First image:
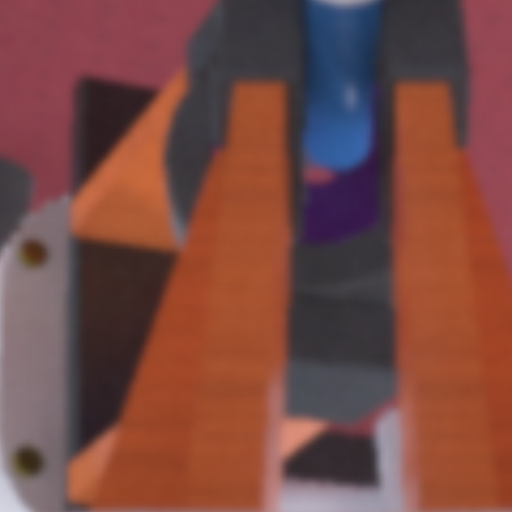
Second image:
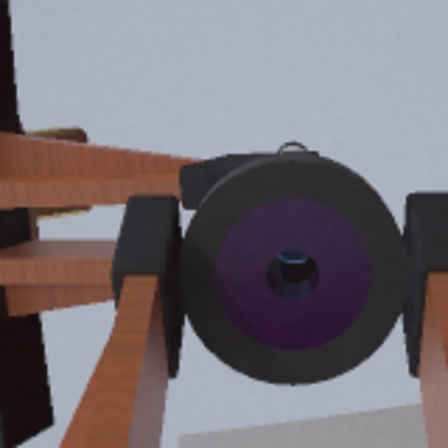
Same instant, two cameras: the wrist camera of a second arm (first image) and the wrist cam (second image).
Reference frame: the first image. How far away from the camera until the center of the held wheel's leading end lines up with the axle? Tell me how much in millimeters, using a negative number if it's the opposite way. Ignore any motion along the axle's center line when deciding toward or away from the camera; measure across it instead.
0.5

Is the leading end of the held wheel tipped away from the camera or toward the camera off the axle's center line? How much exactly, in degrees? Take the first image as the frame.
0 degrees

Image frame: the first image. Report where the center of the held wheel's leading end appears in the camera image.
[314, 151]

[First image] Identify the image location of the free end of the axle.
[336, 142]

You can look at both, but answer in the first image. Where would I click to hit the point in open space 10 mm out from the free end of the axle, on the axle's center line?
[334, 182]

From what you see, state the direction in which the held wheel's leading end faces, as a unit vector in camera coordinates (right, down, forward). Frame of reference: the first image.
[0.03, -0.58, -0.81]

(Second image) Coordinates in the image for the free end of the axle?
[294, 242]

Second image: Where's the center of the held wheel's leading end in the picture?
[292, 259]

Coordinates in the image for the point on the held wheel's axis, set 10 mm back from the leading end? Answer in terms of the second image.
[292, 273]

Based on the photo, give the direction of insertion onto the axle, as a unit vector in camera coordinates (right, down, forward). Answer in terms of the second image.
[0.02, -0.16, 0.99]

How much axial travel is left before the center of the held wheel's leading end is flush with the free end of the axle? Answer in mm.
1.3 mm

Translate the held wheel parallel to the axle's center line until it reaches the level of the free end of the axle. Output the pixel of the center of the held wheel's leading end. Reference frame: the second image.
[292, 257]

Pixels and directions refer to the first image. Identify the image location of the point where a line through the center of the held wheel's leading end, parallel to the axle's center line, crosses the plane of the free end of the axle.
[314, 146]
